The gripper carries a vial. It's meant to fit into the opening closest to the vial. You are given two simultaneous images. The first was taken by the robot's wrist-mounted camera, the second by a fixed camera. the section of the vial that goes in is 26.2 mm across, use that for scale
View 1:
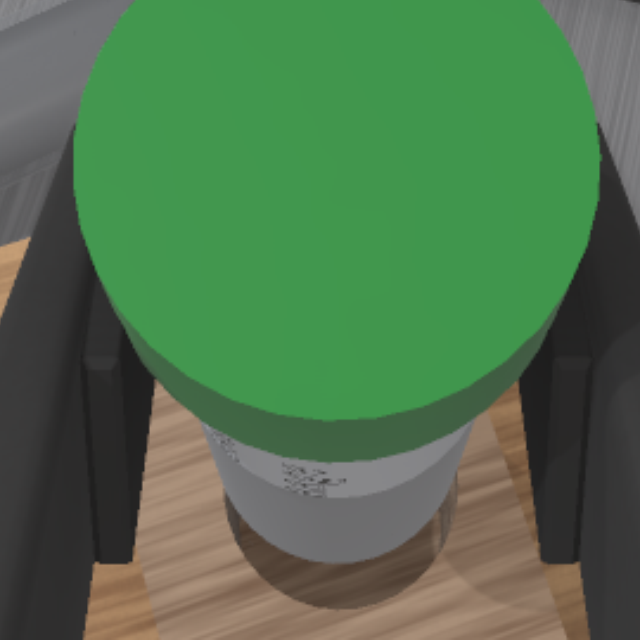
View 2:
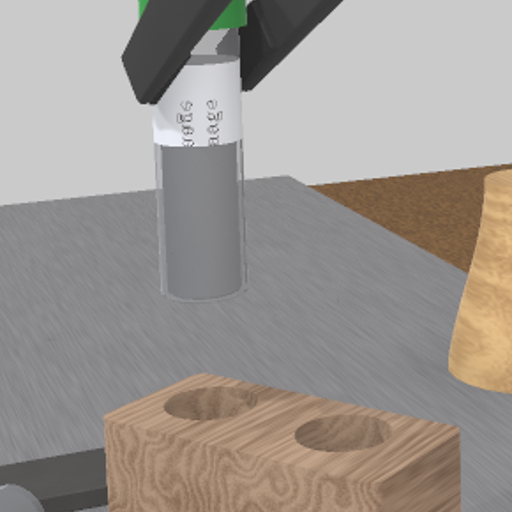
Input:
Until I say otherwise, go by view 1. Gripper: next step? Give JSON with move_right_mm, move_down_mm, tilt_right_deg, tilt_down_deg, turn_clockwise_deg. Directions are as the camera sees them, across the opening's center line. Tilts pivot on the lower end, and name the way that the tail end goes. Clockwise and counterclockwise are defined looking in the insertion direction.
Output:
{"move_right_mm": 0.5, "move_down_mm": 0.0, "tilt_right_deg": 0, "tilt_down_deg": 0, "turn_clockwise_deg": 0}
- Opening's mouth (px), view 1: (340, 482)
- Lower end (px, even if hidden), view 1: (337, 431)
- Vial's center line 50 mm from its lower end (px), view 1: (336, 325)
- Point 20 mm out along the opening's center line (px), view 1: (341, 455)
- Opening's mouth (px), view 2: (211, 402)
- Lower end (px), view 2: (205, 292)
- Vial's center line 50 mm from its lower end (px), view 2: (198, 132)
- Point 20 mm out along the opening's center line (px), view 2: (208, 340)
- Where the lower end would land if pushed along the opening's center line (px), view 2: (209, 403)
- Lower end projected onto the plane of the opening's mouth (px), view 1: (337, 482)
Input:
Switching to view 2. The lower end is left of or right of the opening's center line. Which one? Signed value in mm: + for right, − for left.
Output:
-0.4
